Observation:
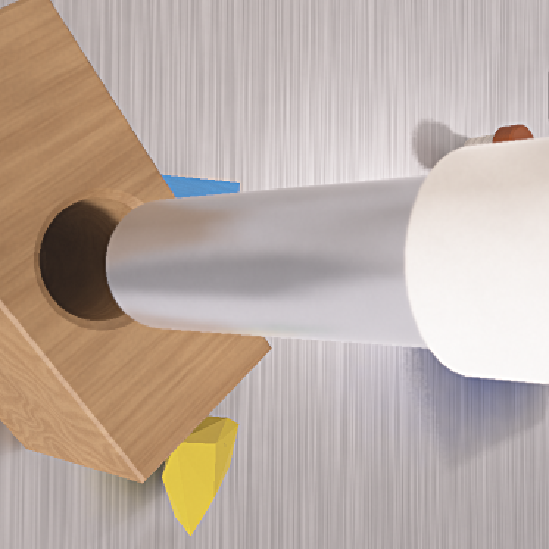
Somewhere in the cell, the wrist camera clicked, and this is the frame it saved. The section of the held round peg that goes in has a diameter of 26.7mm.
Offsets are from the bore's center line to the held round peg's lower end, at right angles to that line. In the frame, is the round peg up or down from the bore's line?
It's down from the line in the frame.

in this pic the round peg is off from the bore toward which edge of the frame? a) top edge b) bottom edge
b

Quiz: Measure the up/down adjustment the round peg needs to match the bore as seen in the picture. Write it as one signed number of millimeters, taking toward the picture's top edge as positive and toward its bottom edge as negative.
+1.2 mm
